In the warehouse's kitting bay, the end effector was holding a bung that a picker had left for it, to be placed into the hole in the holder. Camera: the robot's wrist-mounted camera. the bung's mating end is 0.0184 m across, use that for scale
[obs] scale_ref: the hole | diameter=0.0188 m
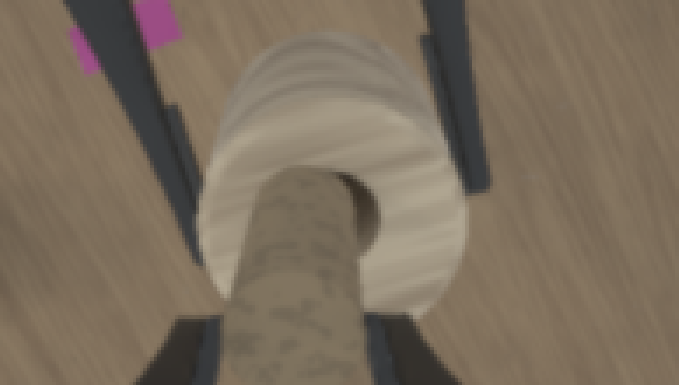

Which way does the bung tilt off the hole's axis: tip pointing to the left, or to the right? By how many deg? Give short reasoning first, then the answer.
Tip at (304, 212)
30 mm back along its center line: (297, 287)
If it were straight, that would be at (303, 283)
The difference has a component of 5.6 px to the left
At about 6.84 px/mm, that's 5.6 / 6.84 = 0.8 mm
Its tail end leans asin(0.8 / 30) = 2° that way, so its tip points to the right
So: right, 2°

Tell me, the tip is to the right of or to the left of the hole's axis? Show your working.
Tip at (304, 212), hole at (328, 220)
Gap along the axis ≈ 8.3 mm
Pushed straight in, it lands at (304, 195)
Its miss has a component of 23.9 px to the left
Scale that way ≈ 5.63 px/mm
Offset = 23.9 / 5.63 = 4.2 mm
So: left

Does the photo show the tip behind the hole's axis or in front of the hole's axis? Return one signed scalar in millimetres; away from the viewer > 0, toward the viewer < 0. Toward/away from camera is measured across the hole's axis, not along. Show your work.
Tip at (304, 212), hole at (328, 220)
Gap along the axis ≈ 8.3 mm
Pushed straight in, it lands at (304, 195)
Its miss has a component of 24.7 px toward the viewer
Scale that way ≈ 5.29 px/mm
Offset = 24.7 / 5.29 = 4.7 mm
So: -4.7

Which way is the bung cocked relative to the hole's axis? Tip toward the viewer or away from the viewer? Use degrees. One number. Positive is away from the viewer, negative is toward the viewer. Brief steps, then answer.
If it were straight, the bung would be seen about 20° from end-on
It's seen about 22° from end-on
Its tail end leans 22 - 20 = 2° away from the viewer, so its tip points toward the viewer
So: -2
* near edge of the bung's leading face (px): (303, 164)
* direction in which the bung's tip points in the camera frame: [0.04, -0.35, 0.94]
